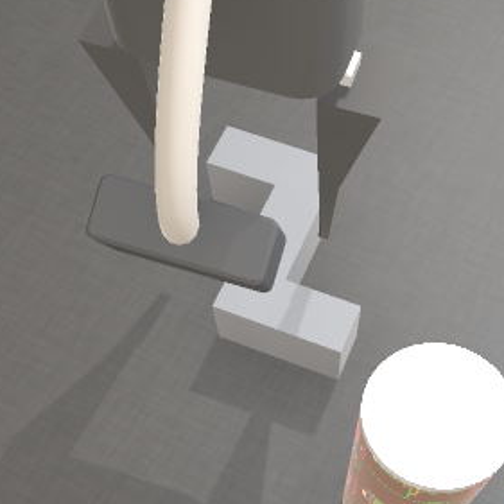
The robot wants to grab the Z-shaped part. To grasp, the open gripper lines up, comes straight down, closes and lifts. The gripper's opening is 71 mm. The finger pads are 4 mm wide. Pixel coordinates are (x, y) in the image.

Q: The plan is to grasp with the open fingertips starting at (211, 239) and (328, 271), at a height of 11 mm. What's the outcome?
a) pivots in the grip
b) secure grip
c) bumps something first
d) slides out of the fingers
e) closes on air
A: b
